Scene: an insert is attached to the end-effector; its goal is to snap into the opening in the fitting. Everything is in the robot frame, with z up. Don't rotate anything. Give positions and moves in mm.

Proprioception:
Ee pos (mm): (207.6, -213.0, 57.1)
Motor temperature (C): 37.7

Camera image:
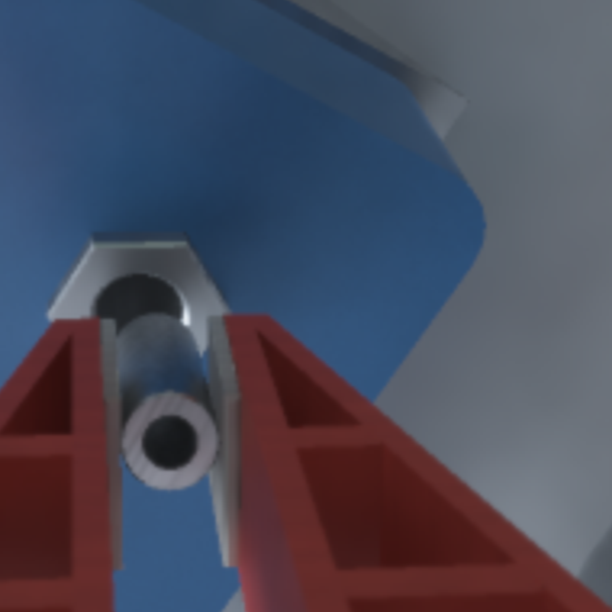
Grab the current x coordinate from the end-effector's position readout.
207.6
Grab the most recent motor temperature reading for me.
37.7 C
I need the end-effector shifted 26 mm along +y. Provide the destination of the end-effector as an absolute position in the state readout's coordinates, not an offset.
(207.6, -187.0, 57.1)
